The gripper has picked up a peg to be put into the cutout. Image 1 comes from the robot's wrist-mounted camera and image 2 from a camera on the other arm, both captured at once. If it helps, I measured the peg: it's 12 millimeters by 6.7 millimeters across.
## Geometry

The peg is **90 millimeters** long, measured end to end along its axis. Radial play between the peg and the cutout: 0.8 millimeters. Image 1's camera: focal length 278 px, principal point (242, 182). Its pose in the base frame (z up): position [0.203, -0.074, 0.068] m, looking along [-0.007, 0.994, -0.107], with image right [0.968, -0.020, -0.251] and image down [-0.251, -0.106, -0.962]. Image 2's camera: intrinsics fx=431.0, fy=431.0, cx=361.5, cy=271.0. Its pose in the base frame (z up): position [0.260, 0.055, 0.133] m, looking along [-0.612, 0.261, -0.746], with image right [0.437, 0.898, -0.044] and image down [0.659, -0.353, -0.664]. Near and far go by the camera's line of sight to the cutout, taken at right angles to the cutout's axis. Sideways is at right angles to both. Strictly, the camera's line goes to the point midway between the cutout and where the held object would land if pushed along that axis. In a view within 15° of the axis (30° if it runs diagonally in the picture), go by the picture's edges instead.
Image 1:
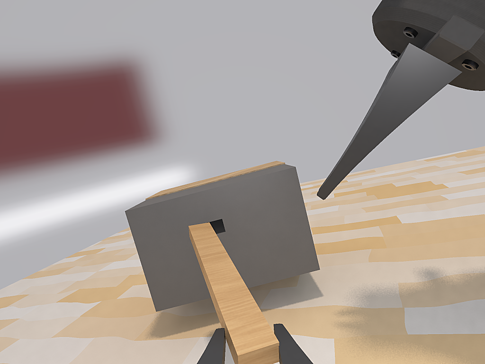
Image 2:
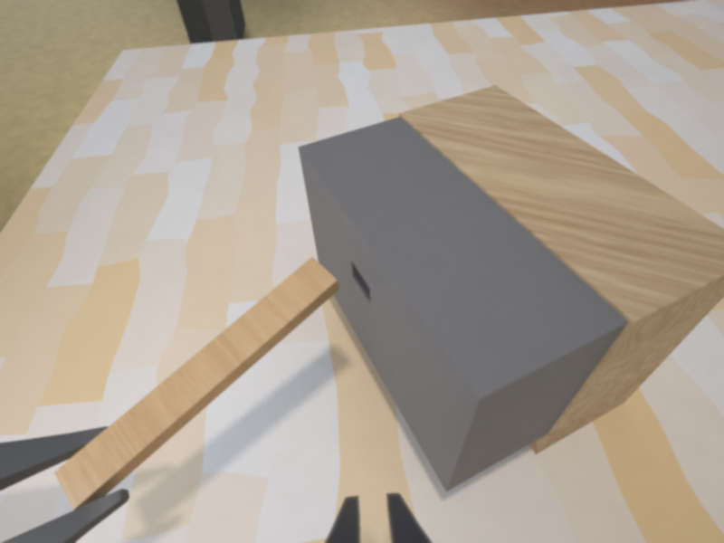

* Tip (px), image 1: (199, 229)
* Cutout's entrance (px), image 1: (212, 228)
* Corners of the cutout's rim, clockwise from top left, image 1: (200, 224), (222, 218), (225, 231), (203, 237)
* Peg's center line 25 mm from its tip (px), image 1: (208, 249)
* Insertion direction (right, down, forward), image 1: [-0.02, -0.11, 0.99]
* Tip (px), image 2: (326, 272)
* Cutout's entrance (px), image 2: (360, 282)
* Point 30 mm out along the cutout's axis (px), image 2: (272, 317)
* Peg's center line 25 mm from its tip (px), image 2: (264, 325)
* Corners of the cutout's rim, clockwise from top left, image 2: (351, 259), (370, 288), (370, 305), (352, 276)
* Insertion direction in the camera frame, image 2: [0.90, -0.35, 0.26]
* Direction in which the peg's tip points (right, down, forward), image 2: [0.73, -0.64, 0.25]
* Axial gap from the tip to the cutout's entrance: 9.2 mm
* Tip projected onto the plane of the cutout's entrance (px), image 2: (352, 262)
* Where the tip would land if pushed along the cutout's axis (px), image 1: (201, 225)
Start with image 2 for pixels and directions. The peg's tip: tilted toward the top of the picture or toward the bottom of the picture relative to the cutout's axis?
Up
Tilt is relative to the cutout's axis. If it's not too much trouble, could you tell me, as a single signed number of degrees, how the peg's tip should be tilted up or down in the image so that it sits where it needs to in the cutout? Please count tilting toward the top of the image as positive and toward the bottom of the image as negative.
-19°
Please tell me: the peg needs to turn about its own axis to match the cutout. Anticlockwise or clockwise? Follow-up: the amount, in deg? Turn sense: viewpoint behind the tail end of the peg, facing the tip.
11° anticlockwise
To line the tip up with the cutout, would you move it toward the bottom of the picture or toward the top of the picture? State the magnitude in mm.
6.9 mm down
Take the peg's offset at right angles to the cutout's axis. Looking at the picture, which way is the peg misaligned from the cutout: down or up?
Up
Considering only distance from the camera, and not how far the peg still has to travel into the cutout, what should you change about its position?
Move it closer to the camera
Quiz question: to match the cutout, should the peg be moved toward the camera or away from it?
Toward it
